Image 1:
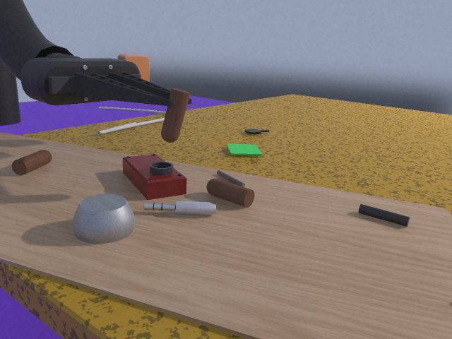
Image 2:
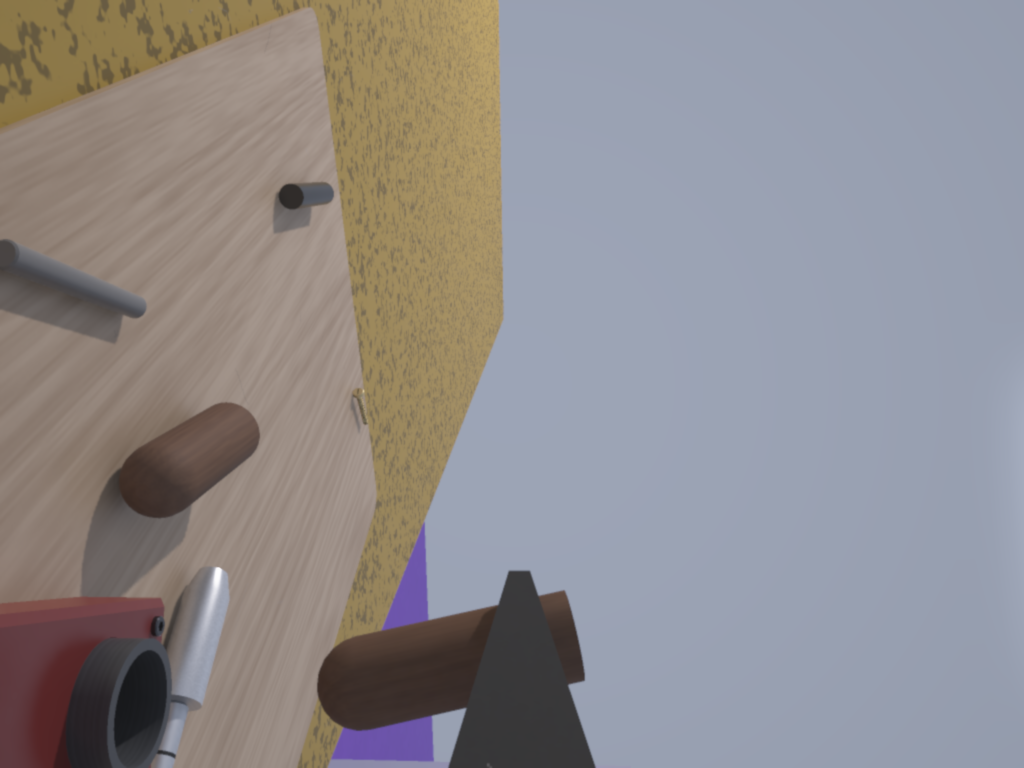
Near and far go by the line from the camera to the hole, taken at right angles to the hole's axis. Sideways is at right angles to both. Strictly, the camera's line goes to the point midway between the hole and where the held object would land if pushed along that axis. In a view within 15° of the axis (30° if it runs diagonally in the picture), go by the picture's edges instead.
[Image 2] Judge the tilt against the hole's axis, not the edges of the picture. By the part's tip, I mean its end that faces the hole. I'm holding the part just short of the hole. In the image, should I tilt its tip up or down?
Up
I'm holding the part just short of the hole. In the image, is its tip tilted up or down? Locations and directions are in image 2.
Down
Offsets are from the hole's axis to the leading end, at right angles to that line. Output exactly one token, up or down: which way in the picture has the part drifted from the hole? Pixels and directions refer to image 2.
up
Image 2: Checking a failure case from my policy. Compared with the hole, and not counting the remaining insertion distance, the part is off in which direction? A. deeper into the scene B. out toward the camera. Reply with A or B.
A
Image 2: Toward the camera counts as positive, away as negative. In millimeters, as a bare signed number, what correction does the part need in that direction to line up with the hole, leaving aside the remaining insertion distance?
14.7
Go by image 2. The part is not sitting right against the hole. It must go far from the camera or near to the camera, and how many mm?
Near to the camera, by 14.7 mm.
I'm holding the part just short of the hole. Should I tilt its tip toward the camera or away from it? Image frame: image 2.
Away from the camera.
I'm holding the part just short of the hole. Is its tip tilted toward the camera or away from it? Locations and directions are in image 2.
Toward the camera.
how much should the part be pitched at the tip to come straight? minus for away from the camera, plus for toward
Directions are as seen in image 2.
-2°
